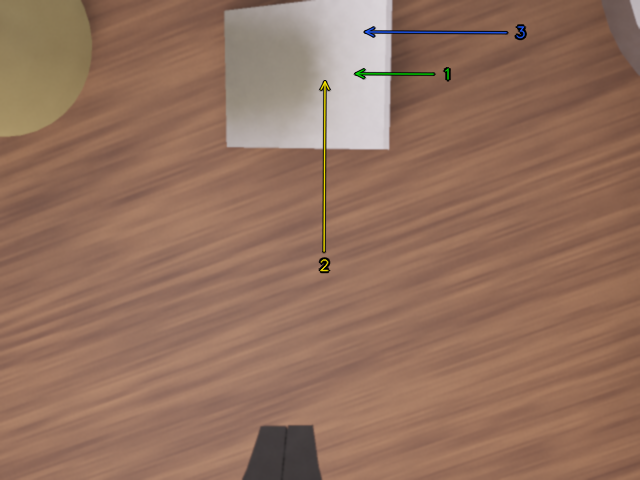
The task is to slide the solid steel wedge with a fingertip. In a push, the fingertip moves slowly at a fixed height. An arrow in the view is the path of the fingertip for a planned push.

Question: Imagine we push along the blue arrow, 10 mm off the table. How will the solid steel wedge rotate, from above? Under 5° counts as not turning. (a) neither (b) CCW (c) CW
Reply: b

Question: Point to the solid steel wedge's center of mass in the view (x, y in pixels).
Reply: (325, 78)
